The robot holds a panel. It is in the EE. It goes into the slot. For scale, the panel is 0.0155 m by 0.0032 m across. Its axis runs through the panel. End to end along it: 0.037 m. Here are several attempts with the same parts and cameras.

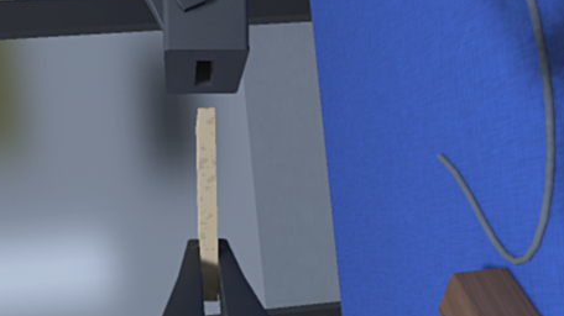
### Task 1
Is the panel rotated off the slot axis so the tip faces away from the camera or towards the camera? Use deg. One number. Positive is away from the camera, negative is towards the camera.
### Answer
0
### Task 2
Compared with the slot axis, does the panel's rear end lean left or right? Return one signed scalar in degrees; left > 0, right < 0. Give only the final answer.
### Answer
0
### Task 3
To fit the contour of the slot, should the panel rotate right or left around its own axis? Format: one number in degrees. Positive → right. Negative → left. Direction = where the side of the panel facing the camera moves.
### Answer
0
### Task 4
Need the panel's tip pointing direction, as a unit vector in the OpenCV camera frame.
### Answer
[-0.02, -1.00, 0.07]

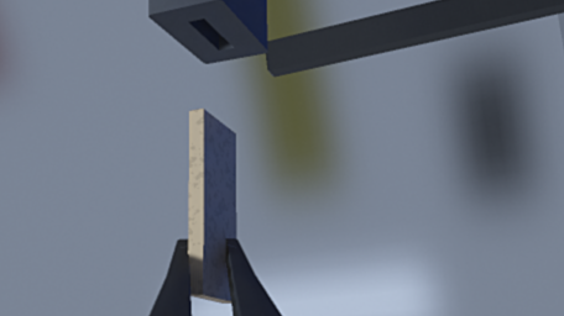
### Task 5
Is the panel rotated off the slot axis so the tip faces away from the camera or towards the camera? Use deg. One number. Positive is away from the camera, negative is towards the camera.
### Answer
4
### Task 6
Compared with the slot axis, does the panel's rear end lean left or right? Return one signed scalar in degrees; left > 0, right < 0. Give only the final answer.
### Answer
1
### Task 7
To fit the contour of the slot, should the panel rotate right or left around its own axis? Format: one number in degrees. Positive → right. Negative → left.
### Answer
3
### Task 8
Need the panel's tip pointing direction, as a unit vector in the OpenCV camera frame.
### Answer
[0.00, -0.98, 0.20]

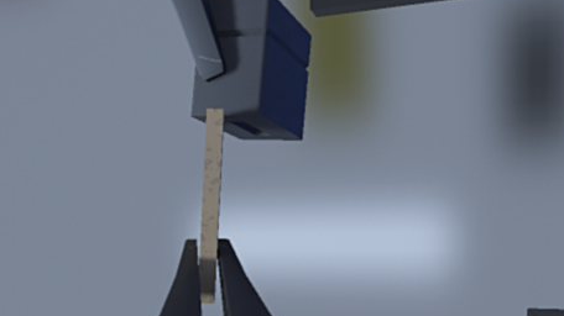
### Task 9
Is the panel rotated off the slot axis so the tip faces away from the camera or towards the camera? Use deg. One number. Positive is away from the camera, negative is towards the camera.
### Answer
1
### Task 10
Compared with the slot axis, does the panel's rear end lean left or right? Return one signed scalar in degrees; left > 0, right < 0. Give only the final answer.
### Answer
-2
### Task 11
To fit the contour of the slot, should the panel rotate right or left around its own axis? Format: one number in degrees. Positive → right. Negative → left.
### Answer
-24
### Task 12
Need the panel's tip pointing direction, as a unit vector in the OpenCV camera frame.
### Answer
[0.05, -1.00, 0.02]

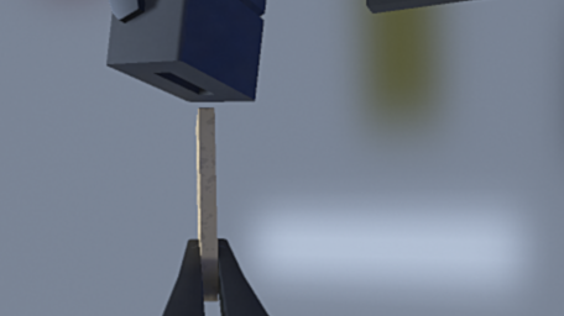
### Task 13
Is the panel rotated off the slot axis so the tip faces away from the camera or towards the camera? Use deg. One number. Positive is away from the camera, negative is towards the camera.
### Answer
4
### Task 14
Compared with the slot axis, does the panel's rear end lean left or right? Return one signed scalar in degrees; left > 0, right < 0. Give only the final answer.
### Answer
-7
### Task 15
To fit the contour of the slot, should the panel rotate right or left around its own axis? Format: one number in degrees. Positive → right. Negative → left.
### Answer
-33
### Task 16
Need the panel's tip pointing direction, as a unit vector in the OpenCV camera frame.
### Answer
[-0.02, -1.00, 0.07]

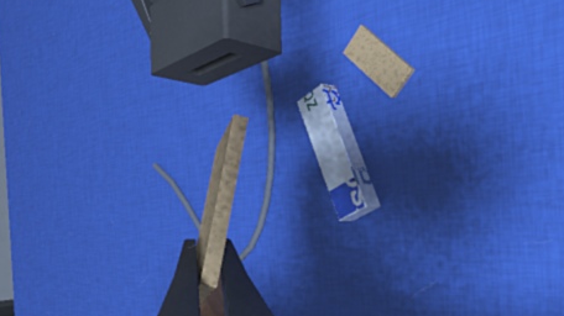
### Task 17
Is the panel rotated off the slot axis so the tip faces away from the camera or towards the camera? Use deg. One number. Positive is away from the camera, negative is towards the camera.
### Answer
18
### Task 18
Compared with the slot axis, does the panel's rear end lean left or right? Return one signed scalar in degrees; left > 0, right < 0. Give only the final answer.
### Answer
11
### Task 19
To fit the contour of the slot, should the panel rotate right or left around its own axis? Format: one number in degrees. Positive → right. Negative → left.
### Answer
26
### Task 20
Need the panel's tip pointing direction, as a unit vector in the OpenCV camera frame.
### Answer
[0.18, -0.91, 0.37]

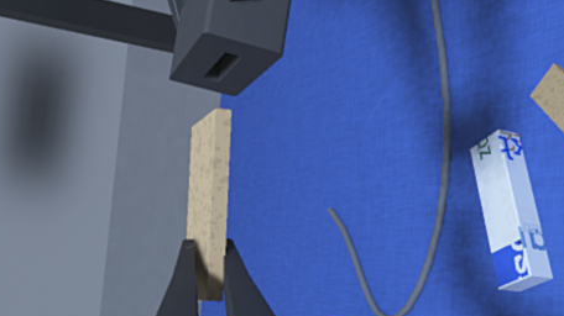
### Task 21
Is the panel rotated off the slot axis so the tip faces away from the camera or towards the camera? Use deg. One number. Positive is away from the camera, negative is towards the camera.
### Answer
-2
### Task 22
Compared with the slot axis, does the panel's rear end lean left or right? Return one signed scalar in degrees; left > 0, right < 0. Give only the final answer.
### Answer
-7
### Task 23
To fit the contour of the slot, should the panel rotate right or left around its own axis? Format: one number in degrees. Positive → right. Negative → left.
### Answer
-2
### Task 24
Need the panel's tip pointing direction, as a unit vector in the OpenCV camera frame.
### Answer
[0.05, -0.99, 0.09]
